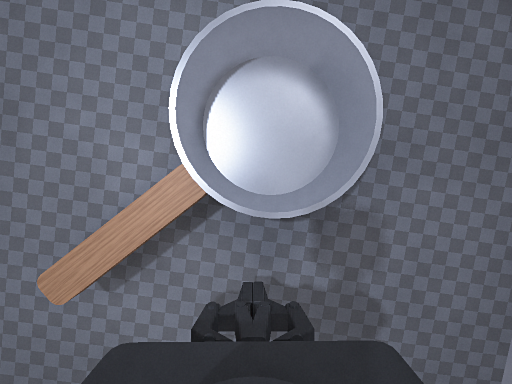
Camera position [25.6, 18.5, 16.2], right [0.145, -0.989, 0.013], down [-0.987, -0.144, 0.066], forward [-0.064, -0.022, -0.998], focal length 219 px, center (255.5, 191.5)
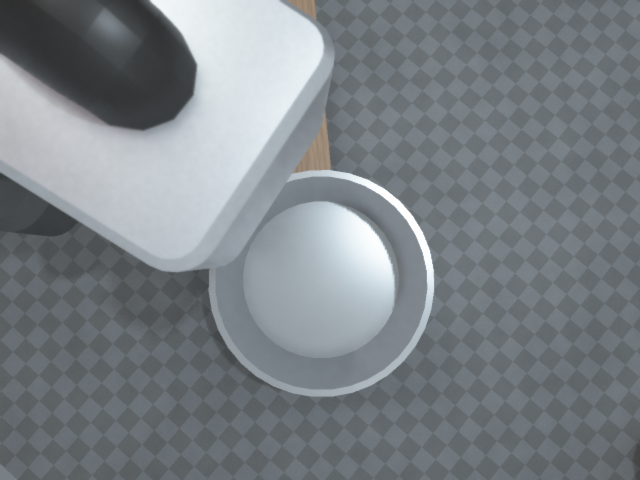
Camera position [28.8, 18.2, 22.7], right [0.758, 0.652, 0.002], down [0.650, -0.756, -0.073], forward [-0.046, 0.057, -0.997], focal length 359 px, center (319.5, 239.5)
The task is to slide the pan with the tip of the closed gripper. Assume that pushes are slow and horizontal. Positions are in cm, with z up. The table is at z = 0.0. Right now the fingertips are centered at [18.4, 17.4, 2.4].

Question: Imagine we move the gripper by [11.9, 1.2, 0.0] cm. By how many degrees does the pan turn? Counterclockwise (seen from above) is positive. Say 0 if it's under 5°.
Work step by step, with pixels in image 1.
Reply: The push goes from [252, 290] to [261, 103].
In image 1, it goes mostly up.
The center of mass is at [260, 133].
The push's line passes through the center of mass.
Pushing up, through the center of mass, slides it with almost no turn.
Answer: 0

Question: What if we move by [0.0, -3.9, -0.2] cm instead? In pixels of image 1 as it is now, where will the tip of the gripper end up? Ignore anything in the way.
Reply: [310, 296]

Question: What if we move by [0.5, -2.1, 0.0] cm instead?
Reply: [286, 288]

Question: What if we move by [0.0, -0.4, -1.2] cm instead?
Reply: [258, 282]

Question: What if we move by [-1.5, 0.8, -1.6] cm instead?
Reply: [239, 297]

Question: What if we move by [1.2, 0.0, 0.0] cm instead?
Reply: [255, 272]
